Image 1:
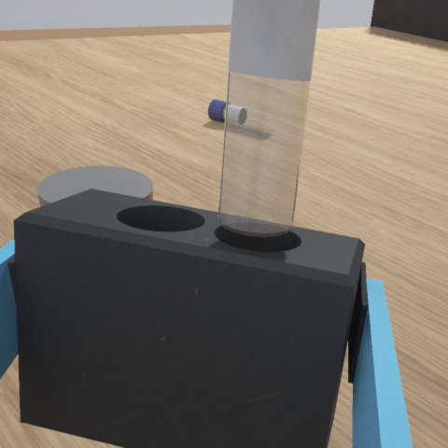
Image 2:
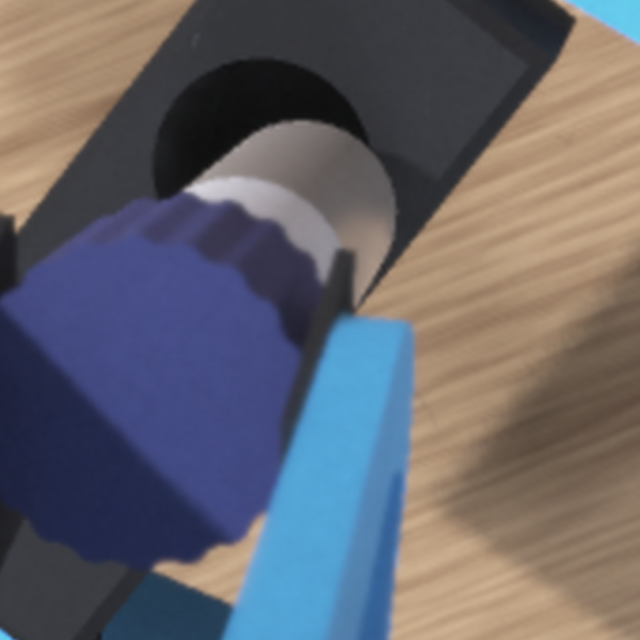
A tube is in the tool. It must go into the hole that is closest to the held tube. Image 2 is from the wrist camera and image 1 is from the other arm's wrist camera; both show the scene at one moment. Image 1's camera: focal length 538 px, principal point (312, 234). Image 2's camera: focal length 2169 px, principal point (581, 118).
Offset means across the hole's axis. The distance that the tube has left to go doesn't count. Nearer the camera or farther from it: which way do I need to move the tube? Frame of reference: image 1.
Farther from it.
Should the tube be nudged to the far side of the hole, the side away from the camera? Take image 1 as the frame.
Yes
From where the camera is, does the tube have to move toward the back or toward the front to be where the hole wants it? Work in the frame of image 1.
back
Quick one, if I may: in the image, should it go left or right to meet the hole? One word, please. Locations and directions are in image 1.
right
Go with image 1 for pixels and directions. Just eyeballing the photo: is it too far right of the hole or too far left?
It's too far left.
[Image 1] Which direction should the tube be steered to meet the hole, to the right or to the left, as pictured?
It should be steered to the right.
